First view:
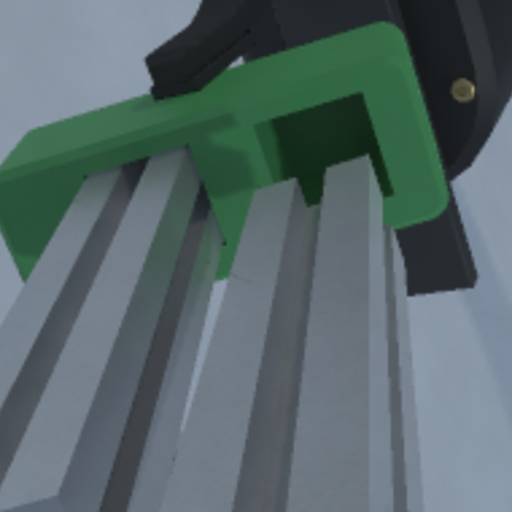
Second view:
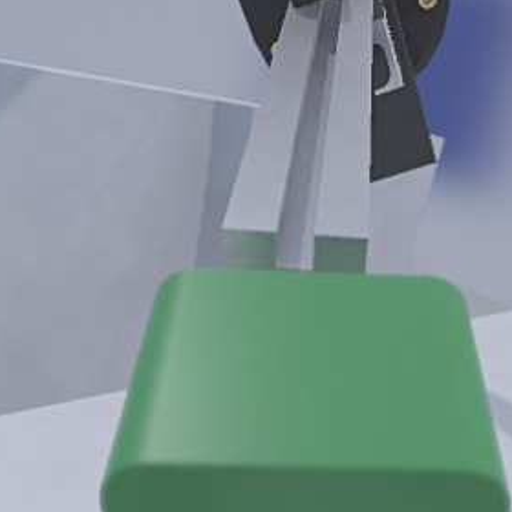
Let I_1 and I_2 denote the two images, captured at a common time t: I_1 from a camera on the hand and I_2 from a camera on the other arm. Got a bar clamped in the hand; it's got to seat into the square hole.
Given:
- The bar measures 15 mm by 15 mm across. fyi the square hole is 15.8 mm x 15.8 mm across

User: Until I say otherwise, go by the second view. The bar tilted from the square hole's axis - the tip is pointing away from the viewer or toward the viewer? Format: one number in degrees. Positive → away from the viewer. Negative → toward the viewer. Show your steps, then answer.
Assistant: Tip at [293, 295]
50 mm back along its center line: [318, 118]
If it were straight, that would be at [303, 113]
The difference has a component of 3.5 px away from the viewer
At about 6.38 px/mm, that's 3.5 / 6.38 = 0.5 mm
Its tail end leans asin(0.5 / 50) = 1° that way, so its tip points toward the viewer
Answer: -1
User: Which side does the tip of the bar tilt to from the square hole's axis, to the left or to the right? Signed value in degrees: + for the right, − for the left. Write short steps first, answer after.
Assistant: Tip at [293, 295]
50 mm back along its center line: [318, 118]
If it were straight, that would be at [303, 113]
The difference has a component of 15.4 px to the right
At about 6.49 px/mm, that's 15.4 / 6.49 = 2.4 mm
Its tail end leans asin(2.4 / 50) = 3° that way, so its tip points to the left
Answer: -3
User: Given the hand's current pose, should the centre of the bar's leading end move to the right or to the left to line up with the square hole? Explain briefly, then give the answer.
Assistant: Tip at [293, 295], square hole at [318, 408]
Gap along the axis ≈ 18.4 mm
Pushed straight in, it lands at [287, 408]
Its miss has a component of 31.7 px to the left
Scale that way ≈ 10.99 px/mm
Offset = 31.7 / 10.99 = 2.9 mm
Answer: Right
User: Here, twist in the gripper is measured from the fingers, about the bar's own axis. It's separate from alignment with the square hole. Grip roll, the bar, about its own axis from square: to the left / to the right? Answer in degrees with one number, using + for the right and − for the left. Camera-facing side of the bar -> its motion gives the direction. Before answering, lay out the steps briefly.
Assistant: Across its tip, its midline runs from [224, 290] to [362, 300]
Square in the fingers, that would run from [229, 312] to [359, 277]
So it's rolled about 22° to the right
Answer: 22
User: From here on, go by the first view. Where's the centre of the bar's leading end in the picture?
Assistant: [330, 226]
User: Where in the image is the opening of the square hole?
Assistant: [324, 160]
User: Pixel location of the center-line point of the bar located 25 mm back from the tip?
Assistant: [323, 302]
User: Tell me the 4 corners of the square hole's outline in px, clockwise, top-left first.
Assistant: [252, 124], [362, 91], [394, 195], [288, 226]
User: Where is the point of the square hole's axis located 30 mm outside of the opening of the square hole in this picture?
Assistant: [322, 241]
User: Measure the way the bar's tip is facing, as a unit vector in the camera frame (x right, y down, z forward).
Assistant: [0.01, -0.34, 0.94]
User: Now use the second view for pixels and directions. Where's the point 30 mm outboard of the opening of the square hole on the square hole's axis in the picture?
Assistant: [320, 241]
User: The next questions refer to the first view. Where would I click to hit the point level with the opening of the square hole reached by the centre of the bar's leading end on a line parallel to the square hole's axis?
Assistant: [330, 178]
